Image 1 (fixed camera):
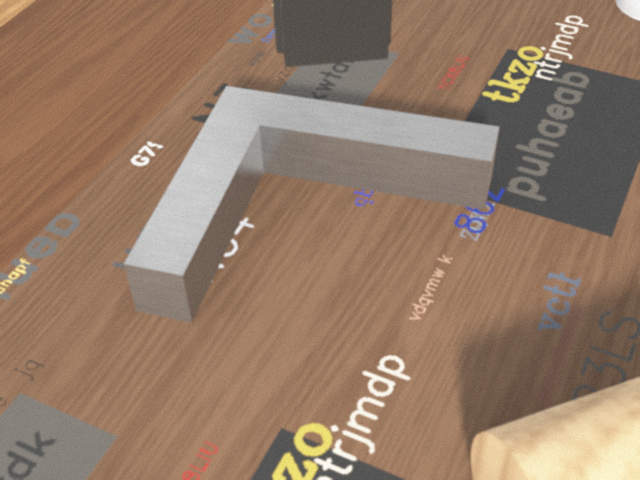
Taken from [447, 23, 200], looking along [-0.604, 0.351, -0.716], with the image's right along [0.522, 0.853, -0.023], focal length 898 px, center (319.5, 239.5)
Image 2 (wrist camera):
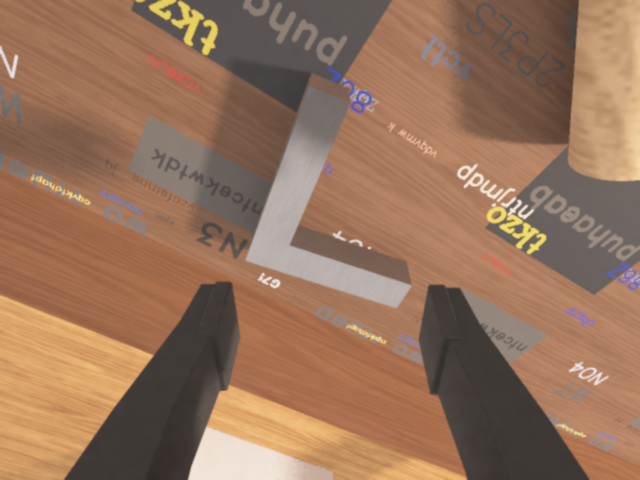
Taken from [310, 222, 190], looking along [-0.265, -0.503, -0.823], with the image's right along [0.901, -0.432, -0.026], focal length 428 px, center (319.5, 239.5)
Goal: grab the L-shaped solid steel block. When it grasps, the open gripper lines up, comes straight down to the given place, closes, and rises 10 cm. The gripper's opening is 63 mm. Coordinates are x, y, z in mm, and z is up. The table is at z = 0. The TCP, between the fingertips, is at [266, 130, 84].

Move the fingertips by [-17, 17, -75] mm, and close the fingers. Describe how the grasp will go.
It's held firmly, and lifts cleanly.

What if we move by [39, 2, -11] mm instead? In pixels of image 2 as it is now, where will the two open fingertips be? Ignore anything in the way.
[338, 249] and [527, 251]

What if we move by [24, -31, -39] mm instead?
[338, 278] and [483, 280]
